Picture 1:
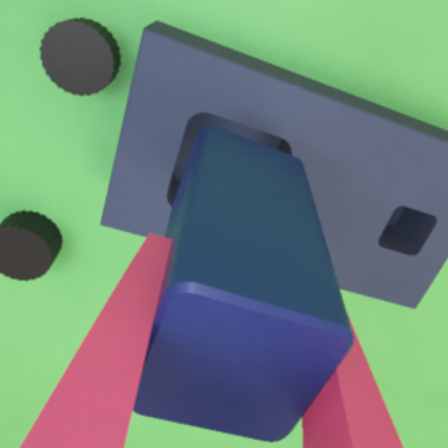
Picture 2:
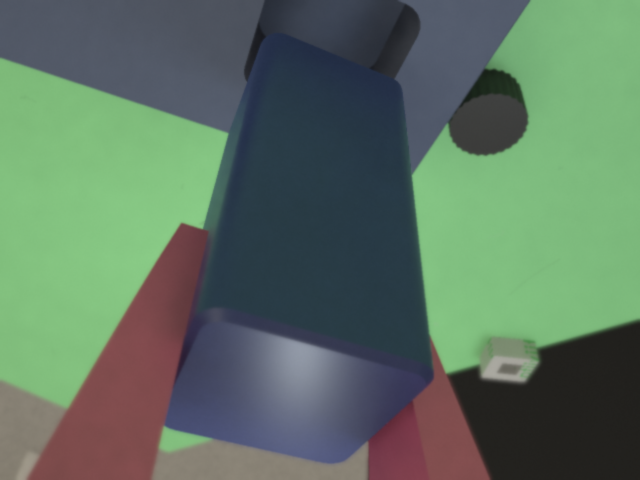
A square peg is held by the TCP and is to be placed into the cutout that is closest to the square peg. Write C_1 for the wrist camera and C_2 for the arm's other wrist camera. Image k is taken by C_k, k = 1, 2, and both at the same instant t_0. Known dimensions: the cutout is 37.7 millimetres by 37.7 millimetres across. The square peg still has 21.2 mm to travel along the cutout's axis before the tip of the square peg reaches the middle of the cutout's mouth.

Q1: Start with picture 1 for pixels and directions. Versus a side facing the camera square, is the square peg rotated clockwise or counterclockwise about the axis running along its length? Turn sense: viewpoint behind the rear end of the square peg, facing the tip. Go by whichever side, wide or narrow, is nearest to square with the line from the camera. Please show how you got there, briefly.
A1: Across its tip, its midline runs from [188, 171] to [282, 204]
Square to the camera, that would run from [186, 187] to [286, 189]
So it's rolled about 20° clockwise
Answer: Clockwise
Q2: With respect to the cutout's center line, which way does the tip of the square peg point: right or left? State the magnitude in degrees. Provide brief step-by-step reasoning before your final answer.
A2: Tip at [236, 188]
50 mm back along its center line: [235, 289]
If it were straight, that would be at [243, 277]
The difference has a component of 8.4 px left
At about 4.61 px/mm, that's 8.4 / 4.61 = 1.8 mm
Its rear end leans asin(1.8 / 50) = 2° that way, so its tip points right
Answer: 2 degrees right
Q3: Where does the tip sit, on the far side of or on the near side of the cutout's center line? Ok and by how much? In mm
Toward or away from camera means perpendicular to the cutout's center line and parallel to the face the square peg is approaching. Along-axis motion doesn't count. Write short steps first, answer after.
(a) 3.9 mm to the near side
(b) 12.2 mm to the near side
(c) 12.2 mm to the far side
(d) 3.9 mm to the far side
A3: Picture 1: tip at [236, 188], cutout at [228, 175]
Picture 2: tip at [311, 114], cutout at [328, 52]
Let g be the gap along the axis, d the offset away from picture 1's camera, and s the offset to the right in picture 1
s ≈ 2.4 mm
In picture 1 it looks 4.0 mm out along the axis: 0.36 g + 0.93 d - 0.02 s = 4.0
In picture 2 it looks 14.4 mm out along the axis: 0.51 g - 0.85 d + 0.11 s = 14.4
Solving: g = 21.3 mm, d = -3.9 mm
Answer: a
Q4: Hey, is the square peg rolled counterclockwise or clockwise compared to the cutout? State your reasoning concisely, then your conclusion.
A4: Across its tip, its midline runs from [188, 171] to [282, 204]
Matched to the cutout, that would run from [187, 173] to [283, 203]
So it's rolled about 2° clockwise
Answer: Clockwise
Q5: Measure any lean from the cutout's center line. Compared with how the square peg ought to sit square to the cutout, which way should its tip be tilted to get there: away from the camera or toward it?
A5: Away from the camera
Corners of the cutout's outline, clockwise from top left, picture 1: [191, 106], [297, 143], [260, 234], [162, 207]
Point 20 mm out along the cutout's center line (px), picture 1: [229, 198]
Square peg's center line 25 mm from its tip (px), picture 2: [305, 182]
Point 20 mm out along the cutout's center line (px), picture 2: [322, 98]
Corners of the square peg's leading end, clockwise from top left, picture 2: [271, 31], [402, 84], [344, 182], [230, 142]
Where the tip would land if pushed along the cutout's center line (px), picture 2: [319, 65]
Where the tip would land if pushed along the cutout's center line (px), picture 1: [234, 165]
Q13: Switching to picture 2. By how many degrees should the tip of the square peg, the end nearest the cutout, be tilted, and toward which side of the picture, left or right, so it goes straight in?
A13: 2° to the right
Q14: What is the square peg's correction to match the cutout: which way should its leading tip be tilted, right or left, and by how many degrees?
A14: Right, 2 degrees
